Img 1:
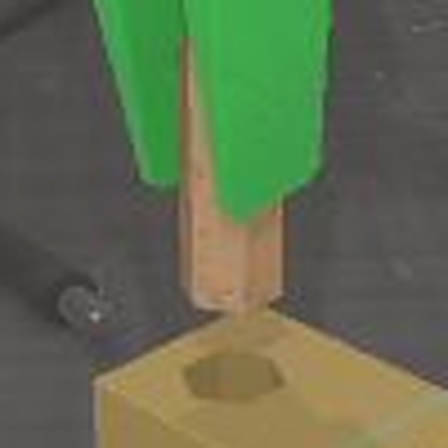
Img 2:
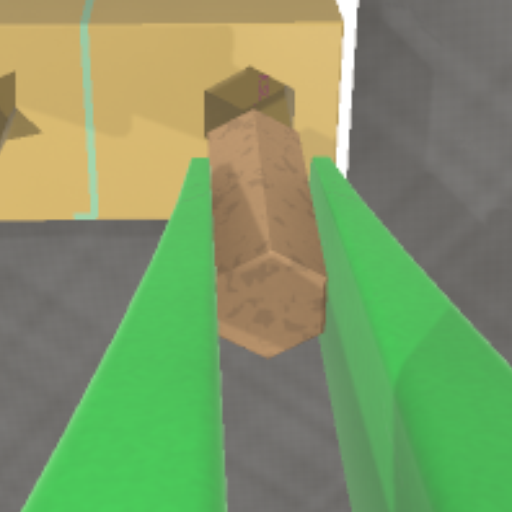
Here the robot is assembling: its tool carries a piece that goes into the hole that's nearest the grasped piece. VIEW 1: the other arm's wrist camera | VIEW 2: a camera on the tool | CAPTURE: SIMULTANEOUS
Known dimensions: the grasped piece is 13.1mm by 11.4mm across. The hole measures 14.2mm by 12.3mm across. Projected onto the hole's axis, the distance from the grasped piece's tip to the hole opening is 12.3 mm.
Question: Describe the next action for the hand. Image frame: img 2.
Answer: It's lined up and straight, so slide it straight in.
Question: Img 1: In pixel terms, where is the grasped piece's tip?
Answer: (231, 292)
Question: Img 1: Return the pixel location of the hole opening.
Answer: (232, 376)
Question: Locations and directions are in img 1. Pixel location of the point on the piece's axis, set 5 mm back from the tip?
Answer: (230, 256)
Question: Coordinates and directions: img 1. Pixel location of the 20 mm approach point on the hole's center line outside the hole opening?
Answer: (230, 236)
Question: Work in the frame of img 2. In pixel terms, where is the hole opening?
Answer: (249, 114)
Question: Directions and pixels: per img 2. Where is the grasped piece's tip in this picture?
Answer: (252, 154)
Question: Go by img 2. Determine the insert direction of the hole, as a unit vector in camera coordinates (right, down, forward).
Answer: [-0.01, -0.47, 0.88]
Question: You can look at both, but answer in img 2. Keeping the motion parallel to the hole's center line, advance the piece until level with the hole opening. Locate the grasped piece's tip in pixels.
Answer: (248, 113)
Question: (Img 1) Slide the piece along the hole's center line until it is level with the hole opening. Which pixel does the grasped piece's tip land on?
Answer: (232, 377)
